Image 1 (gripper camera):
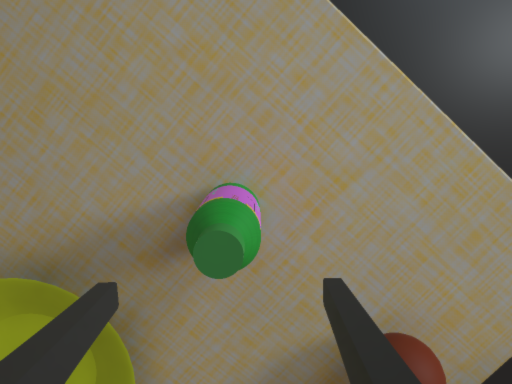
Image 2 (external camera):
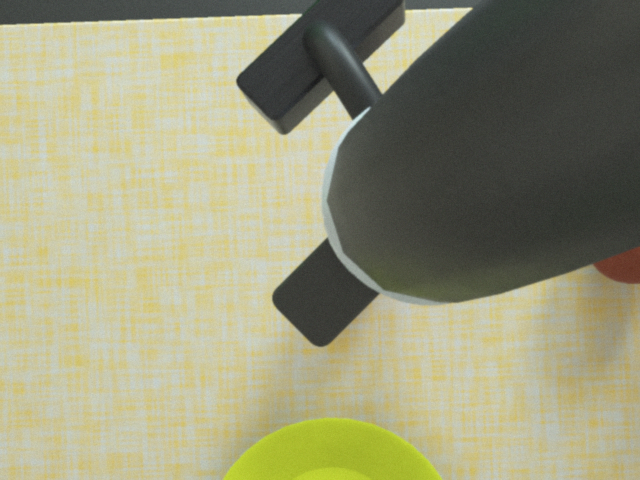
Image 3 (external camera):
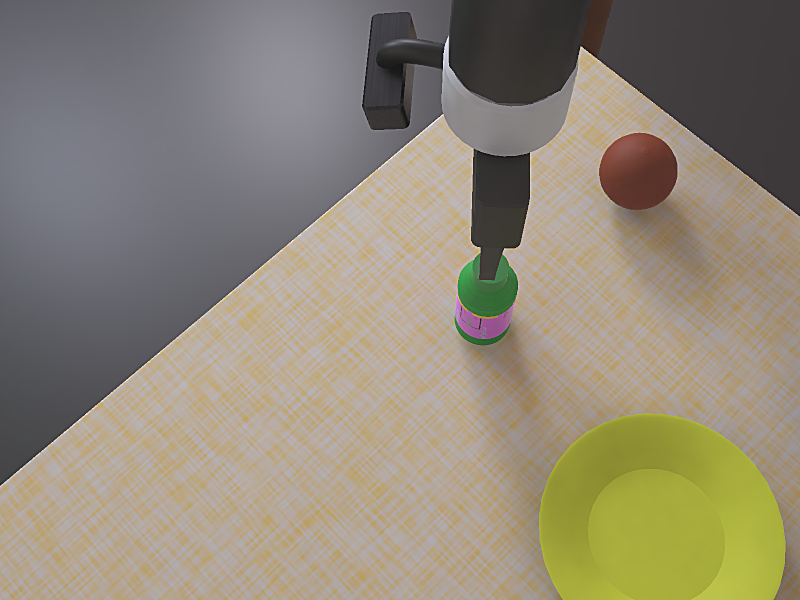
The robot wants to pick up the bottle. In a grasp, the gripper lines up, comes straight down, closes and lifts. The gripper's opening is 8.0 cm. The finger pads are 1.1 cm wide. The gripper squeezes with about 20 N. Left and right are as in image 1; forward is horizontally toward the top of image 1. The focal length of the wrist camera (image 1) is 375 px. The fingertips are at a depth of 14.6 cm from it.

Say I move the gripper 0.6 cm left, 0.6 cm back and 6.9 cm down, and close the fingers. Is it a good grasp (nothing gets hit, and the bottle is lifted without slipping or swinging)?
Yes
